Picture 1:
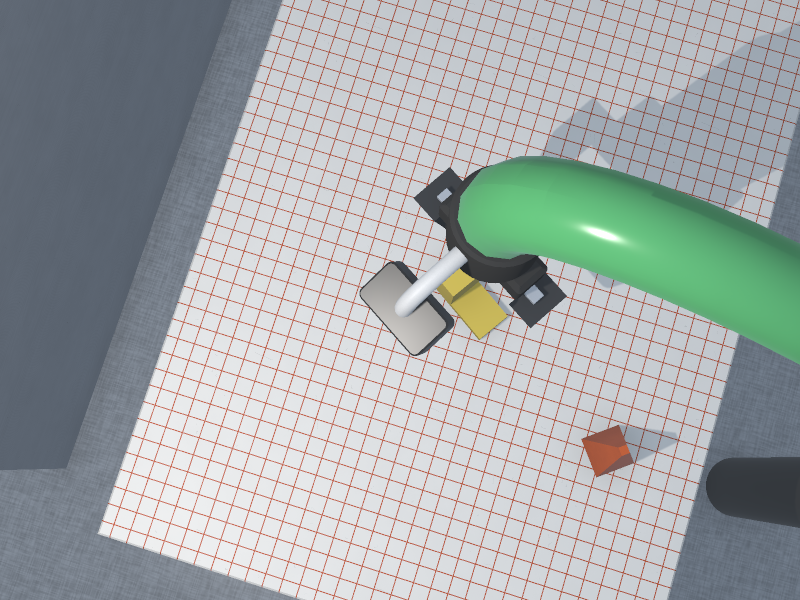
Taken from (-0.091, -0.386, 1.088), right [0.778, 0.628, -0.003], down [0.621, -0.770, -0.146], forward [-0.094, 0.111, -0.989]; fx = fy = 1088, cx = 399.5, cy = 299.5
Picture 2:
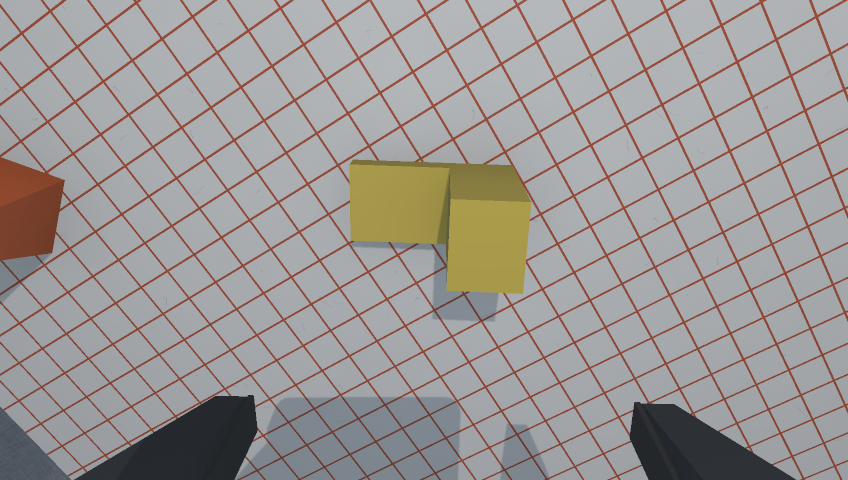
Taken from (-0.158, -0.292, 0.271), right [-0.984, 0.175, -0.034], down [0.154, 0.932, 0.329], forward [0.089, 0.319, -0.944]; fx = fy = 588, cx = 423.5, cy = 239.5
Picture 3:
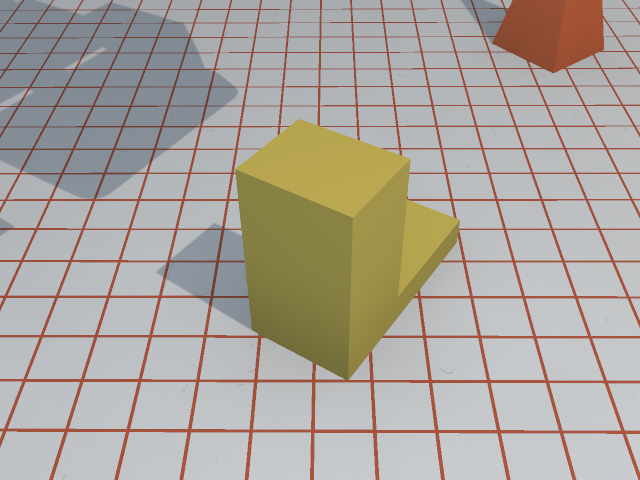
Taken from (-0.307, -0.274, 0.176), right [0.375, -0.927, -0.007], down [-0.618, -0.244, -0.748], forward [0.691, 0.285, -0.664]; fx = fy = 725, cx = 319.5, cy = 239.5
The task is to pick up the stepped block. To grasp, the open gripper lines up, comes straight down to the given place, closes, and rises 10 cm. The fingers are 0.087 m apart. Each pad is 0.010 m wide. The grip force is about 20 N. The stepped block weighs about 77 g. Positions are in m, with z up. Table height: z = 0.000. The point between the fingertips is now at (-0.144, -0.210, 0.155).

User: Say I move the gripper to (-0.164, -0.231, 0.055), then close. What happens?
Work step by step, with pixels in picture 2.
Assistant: Open fingertips: (372, 197) and (602, 199)
Their height above the table: 0.055 m
Way in: clear.
The fingers overlap it by 0.009 m from their tips.
Width at the pads: 0.029 m
Once gripped, the pads press on it head-on.
Weight: about 77 g
Center of mass: (464, 217), 0.018 m horizontally from the middle of where it's gripped
The pads can hold that.
Answer: It's held firmly, and lifts cleanly.
